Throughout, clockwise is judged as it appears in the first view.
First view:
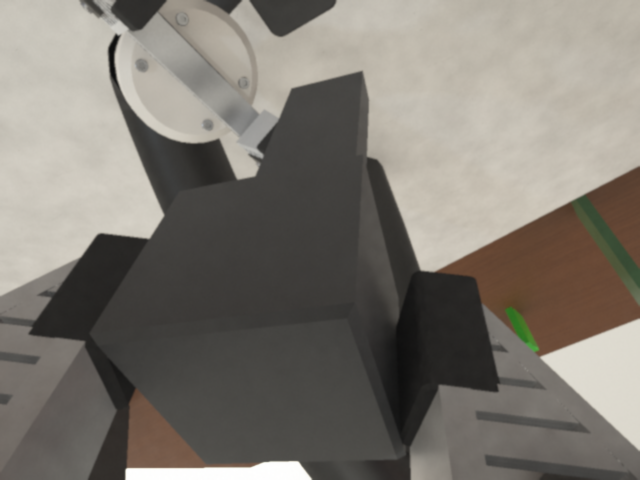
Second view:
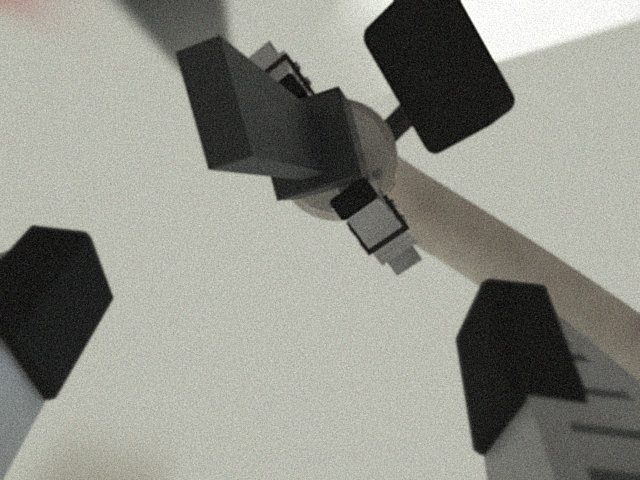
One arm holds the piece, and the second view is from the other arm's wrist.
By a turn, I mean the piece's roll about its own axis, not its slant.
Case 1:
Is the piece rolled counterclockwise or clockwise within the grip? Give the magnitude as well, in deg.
counterclockwise, 20°
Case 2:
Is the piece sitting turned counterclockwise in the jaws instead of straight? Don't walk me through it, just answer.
yes
